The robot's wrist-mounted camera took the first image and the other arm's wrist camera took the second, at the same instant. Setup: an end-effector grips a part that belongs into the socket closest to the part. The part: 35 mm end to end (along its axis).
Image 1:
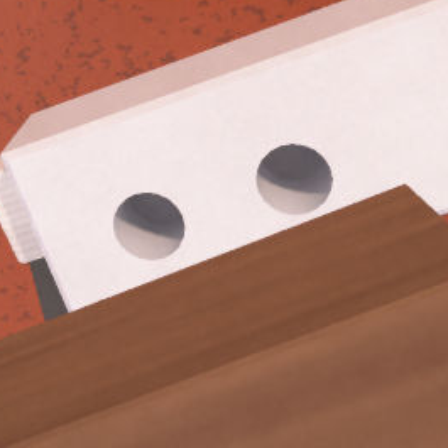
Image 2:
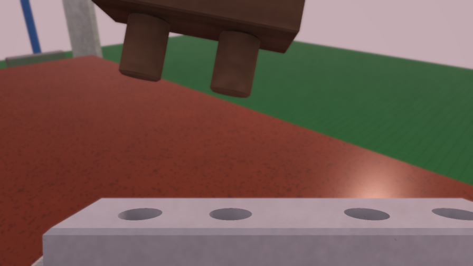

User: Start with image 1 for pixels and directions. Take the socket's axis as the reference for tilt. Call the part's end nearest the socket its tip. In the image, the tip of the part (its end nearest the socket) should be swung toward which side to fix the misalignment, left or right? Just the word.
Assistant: right
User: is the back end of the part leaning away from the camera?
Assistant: no
